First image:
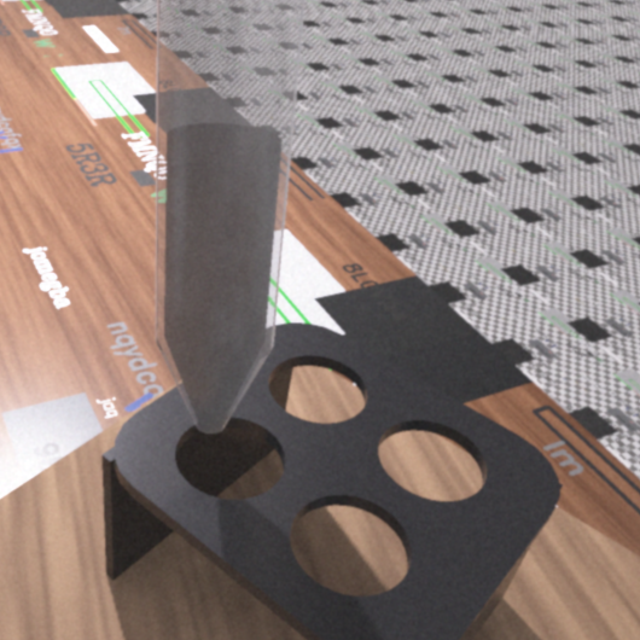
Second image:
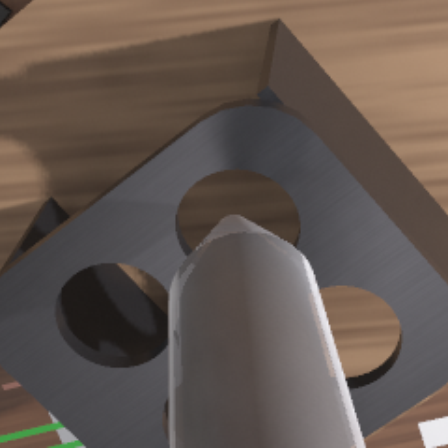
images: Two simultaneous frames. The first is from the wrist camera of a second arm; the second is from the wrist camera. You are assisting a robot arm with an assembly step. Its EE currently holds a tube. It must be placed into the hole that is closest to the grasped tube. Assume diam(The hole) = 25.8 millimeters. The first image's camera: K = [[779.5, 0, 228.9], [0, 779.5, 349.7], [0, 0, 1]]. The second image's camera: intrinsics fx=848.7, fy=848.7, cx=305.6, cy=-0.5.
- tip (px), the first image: (210, 425)
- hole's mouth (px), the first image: (230, 455)
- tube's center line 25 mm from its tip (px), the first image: (215, 326)
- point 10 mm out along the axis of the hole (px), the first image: (234, 425)
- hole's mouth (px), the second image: (237, 226)
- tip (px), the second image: (233, 229)
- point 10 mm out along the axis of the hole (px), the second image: (232, 253)
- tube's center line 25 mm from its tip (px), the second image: (244, 308)
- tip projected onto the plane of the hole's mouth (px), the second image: (238, 202)
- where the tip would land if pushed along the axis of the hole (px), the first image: (207, 456)

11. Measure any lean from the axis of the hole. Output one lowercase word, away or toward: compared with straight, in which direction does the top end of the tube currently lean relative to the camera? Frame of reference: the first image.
away

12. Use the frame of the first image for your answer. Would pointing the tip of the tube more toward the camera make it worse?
Yes

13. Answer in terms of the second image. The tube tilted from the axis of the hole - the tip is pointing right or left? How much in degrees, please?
10 degrees left

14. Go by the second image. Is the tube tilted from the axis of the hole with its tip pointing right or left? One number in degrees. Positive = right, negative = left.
-10
